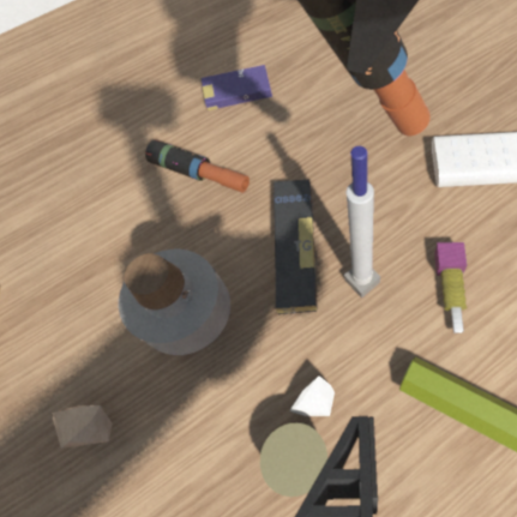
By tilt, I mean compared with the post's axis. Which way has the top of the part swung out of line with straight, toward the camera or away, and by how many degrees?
Toward the camera, 8°

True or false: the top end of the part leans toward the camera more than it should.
True

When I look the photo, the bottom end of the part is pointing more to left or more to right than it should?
right

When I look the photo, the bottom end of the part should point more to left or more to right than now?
left

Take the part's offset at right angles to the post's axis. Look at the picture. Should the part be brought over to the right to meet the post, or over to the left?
left

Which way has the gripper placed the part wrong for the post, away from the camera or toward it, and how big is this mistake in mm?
Toward the camera, 2.3 mm.

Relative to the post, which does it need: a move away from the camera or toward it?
away

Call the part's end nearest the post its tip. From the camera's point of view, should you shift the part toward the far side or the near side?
The far side
